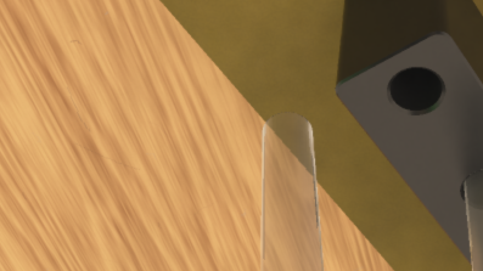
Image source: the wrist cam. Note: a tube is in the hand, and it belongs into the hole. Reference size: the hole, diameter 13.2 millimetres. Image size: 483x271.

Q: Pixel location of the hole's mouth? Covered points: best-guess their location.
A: (416, 91)
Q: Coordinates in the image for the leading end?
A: (287, 131)
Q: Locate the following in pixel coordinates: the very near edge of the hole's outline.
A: (418, 69)
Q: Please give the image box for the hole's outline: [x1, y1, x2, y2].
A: [390, 69, 442, 112]
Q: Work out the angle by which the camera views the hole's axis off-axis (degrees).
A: 34°
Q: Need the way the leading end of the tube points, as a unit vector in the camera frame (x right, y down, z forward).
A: [-0.03, -0.56, 0.83]
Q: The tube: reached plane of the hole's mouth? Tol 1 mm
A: no
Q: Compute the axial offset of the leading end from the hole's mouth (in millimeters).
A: 14 mm
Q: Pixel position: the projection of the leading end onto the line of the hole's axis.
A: (417, 122)
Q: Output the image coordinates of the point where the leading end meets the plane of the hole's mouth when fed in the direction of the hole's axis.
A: (292, 100)
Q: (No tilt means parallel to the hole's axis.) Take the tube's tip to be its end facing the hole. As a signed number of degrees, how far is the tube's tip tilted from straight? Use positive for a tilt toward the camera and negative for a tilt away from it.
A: -5°
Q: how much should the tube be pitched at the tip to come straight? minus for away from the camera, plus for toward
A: +5°
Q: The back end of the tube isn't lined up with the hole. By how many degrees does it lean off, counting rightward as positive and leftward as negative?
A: +7°
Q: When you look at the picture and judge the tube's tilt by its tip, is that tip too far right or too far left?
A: The tip is too far left.
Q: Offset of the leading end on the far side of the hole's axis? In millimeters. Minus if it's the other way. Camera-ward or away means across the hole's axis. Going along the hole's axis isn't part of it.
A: 5
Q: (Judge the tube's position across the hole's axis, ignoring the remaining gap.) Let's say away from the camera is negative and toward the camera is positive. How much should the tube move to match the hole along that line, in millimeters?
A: +5 mm
